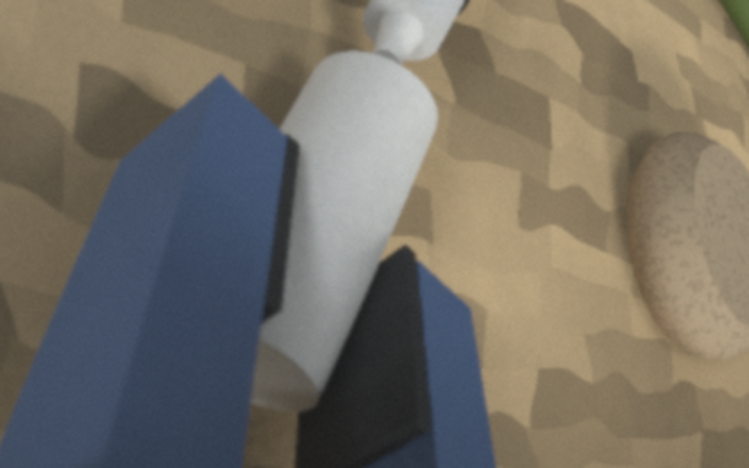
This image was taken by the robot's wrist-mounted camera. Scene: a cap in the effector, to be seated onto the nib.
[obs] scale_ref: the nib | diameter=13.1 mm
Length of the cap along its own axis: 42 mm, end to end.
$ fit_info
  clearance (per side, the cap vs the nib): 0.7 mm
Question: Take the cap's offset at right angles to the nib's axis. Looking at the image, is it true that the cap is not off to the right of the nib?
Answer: No
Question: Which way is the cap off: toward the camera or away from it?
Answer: Away from the camera, 1.4 mm.
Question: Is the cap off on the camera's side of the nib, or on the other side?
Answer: the other side
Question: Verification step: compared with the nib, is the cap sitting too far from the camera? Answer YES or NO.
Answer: YES
